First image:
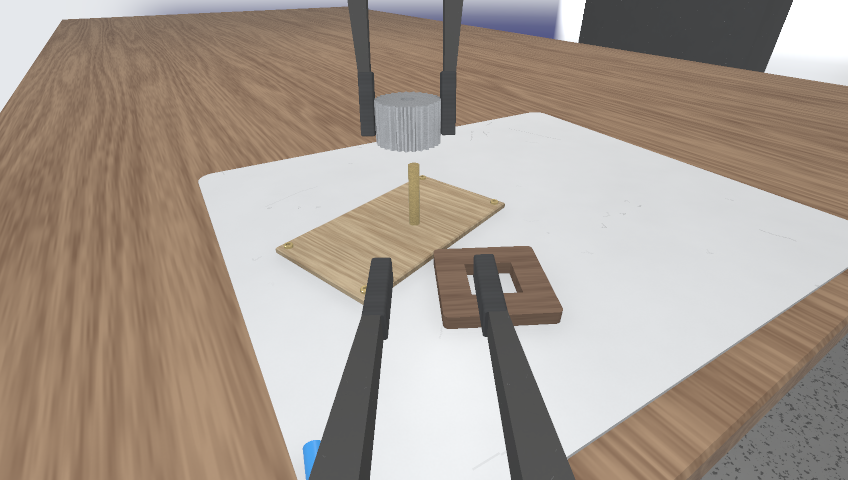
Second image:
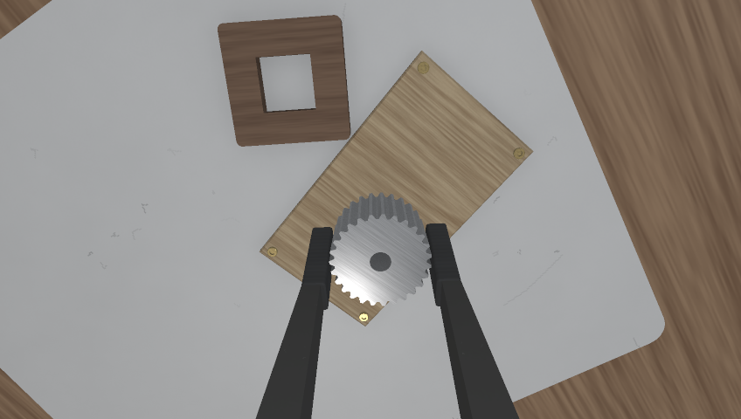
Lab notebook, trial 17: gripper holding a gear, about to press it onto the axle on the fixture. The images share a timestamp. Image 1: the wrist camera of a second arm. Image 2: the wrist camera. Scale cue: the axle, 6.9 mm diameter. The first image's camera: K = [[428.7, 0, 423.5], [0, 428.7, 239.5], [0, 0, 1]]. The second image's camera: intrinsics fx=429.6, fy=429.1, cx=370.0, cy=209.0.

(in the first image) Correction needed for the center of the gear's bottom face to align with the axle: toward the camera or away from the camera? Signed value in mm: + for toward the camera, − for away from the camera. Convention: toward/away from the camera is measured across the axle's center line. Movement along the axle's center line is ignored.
-5

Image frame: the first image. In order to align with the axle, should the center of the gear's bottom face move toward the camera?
no

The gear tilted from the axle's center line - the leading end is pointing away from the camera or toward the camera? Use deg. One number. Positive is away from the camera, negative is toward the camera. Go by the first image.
-1.5

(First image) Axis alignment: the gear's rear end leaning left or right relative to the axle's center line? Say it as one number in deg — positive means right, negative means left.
-0.4

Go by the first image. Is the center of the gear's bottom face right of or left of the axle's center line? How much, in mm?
left, 3 mm

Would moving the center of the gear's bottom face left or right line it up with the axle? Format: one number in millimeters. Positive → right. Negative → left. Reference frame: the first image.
3
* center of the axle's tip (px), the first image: (413, 164)
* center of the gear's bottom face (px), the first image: (408, 141)
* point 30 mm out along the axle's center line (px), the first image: (413, 113)
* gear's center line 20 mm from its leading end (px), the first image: (407, 104)
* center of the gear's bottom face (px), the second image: (379, 235)
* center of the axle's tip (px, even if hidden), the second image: (372, 232)
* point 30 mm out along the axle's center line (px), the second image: (372, 263)
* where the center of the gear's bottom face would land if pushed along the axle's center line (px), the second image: (378, 220)
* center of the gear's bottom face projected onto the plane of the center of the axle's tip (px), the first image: (409, 168)
